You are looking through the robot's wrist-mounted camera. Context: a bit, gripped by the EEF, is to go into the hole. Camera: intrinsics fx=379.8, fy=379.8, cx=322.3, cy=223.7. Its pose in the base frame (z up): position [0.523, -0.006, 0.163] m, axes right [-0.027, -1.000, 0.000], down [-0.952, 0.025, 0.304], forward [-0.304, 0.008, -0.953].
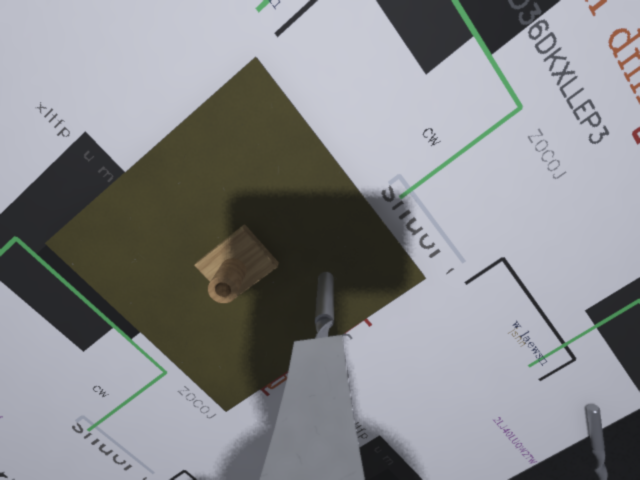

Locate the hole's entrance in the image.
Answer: [222, 290]

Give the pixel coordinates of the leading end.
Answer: [325, 278]

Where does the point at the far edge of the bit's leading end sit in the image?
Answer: [324, 283]

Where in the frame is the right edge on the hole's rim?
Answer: [230, 292]

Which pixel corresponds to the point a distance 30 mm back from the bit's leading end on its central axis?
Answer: [324, 326]

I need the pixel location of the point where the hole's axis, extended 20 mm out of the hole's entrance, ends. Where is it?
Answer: [207, 317]

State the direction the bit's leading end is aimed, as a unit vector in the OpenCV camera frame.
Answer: [0.03, -0.37, 0.93]

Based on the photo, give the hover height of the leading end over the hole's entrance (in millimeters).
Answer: 1.5 mm

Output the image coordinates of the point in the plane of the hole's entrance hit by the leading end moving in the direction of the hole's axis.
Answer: [325, 276]

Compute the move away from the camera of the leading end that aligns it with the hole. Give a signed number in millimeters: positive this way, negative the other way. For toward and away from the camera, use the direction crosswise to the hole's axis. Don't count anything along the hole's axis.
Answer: 16.8

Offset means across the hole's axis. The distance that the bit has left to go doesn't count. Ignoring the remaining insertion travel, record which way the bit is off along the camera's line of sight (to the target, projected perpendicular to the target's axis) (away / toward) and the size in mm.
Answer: Toward, 16.8 mm

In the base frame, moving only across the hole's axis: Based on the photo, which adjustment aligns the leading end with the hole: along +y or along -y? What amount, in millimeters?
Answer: +y, 40.6 mm

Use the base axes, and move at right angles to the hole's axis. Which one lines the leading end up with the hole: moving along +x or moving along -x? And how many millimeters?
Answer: -x, 4.9 mm

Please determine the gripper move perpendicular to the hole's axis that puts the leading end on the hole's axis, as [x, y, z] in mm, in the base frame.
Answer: [-4.9, 40.6, 0.0]

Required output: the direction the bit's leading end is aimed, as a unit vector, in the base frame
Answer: [0.07, -0.03, -1.00]

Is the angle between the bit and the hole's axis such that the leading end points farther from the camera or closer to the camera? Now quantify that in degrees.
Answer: closer, 4°

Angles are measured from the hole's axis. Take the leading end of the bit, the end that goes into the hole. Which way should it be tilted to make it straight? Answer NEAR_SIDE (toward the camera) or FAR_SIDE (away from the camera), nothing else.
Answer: FAR_SIDE

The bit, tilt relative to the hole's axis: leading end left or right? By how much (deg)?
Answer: 0°
